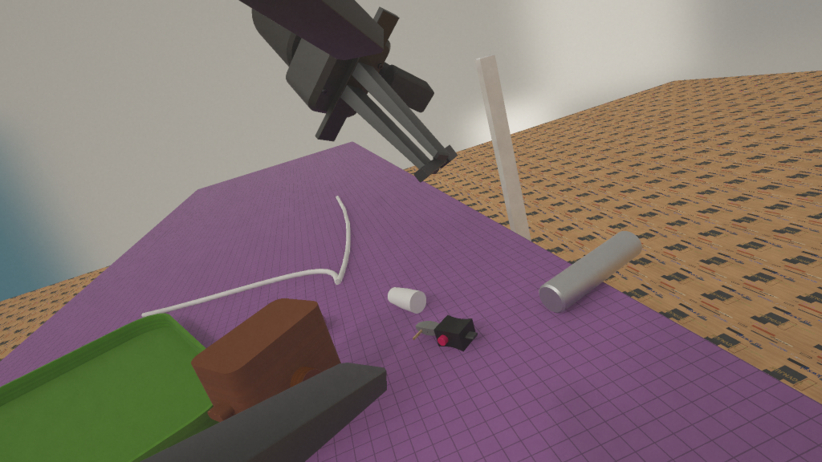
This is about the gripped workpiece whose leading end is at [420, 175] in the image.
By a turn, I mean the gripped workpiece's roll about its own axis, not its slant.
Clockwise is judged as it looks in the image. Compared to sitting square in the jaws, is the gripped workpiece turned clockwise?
Yes
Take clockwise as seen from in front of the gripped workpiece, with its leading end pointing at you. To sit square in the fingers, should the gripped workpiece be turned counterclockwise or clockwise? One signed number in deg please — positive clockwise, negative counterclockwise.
-16
